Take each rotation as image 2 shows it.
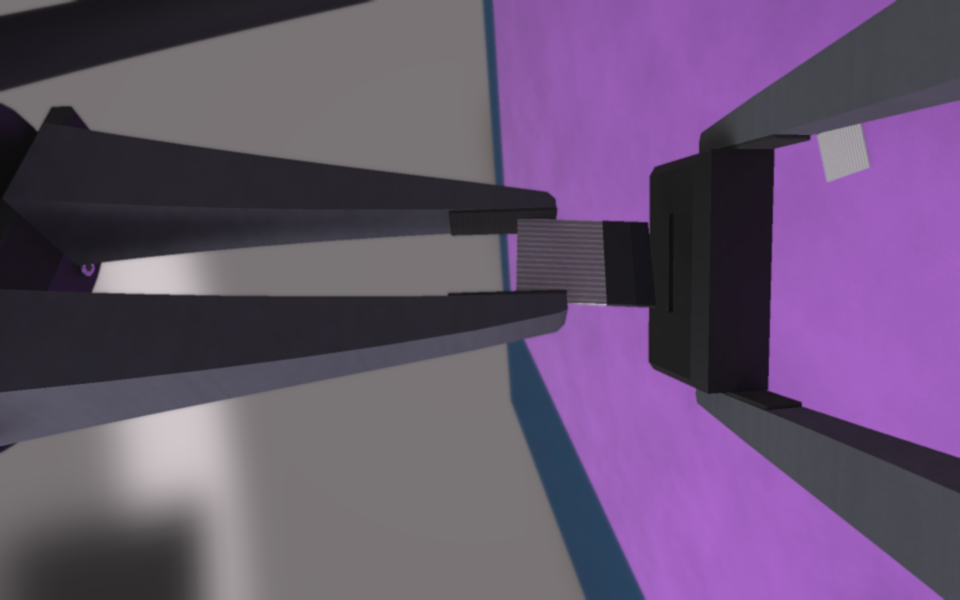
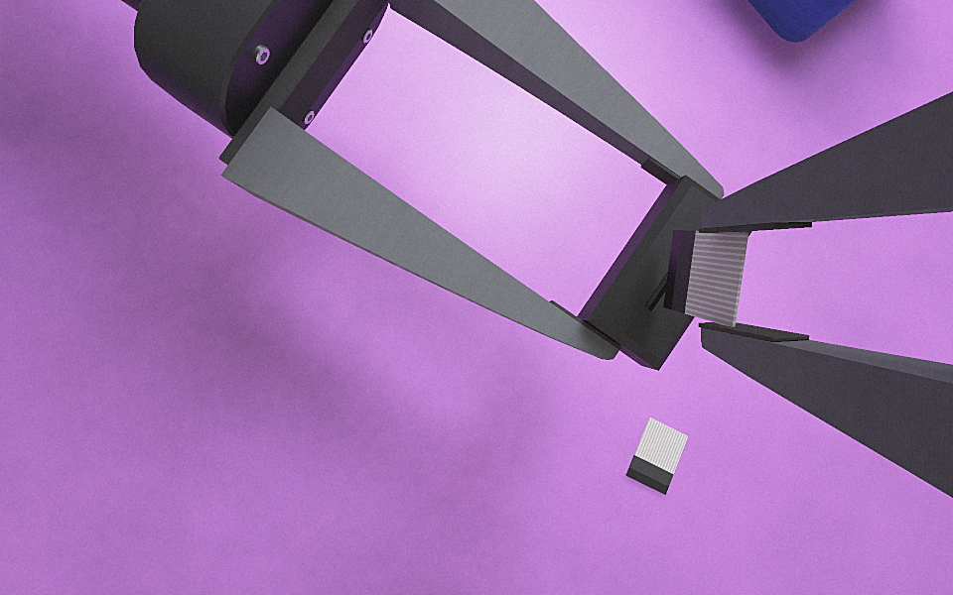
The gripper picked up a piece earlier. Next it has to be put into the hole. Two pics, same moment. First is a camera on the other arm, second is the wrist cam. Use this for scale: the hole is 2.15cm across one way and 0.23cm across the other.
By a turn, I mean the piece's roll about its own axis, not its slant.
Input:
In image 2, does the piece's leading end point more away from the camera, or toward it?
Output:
Away
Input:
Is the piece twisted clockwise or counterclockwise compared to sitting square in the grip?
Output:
Clockwise
